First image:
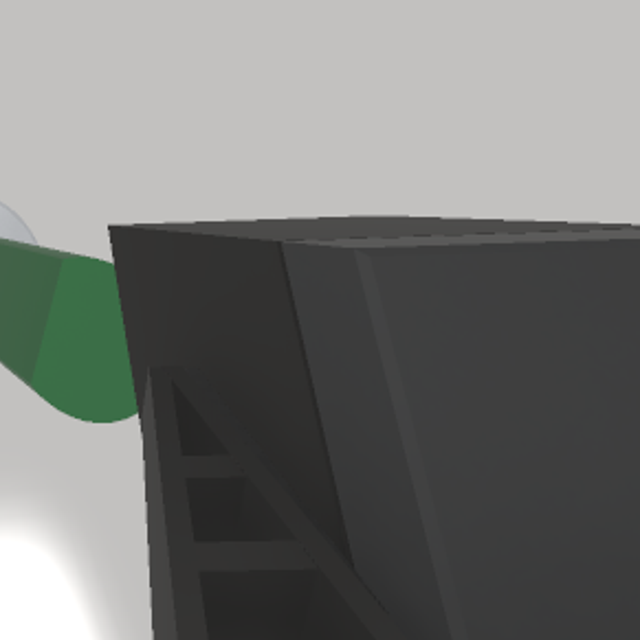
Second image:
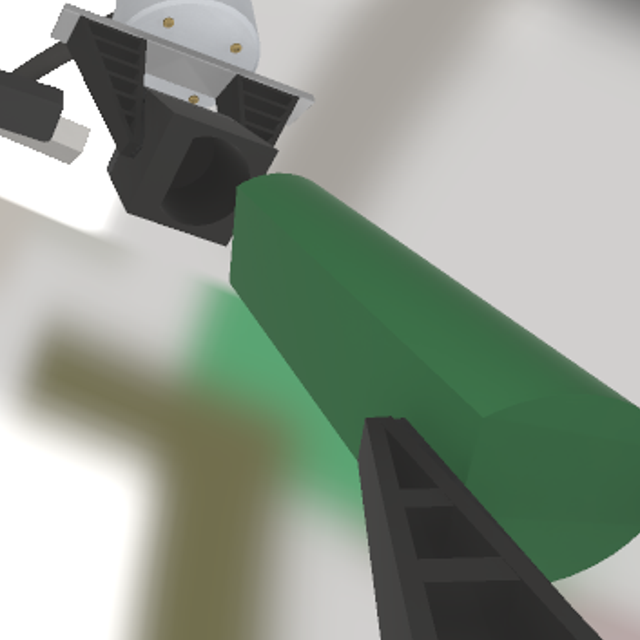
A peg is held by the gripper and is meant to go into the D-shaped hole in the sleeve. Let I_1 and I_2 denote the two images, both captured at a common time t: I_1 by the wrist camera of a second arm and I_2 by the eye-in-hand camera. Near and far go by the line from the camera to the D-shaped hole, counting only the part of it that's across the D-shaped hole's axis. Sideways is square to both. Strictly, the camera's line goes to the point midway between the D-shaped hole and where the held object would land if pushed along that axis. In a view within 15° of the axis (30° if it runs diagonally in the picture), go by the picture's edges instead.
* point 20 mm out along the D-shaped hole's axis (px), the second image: [220, 204]
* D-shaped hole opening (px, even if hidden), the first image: [273, 365]
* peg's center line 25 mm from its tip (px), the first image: [51, 318]

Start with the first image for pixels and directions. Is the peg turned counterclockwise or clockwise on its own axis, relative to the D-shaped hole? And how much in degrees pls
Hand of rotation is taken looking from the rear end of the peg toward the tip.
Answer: 22.9° counterclockwise

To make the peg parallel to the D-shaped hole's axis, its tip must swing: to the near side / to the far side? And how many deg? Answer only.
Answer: 0.7° to the far side
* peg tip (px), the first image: [90, 337]
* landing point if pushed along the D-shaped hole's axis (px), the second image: [200, 163]
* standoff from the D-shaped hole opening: 56.8 mm

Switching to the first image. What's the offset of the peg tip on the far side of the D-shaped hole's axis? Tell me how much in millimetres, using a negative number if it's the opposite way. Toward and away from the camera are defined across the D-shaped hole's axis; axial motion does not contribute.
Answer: -0.5
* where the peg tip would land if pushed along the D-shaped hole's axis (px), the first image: [258, 416]

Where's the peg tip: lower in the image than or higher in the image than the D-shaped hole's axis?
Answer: lower

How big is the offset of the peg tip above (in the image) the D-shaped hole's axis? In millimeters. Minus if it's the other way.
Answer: -7.7
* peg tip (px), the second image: [270, 233]
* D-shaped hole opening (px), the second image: [201, 182]
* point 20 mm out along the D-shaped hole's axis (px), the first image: [194, 338]
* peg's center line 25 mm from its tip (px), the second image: [321, 285]

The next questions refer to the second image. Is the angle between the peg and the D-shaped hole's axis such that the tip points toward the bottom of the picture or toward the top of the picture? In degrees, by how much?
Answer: 0.3° up
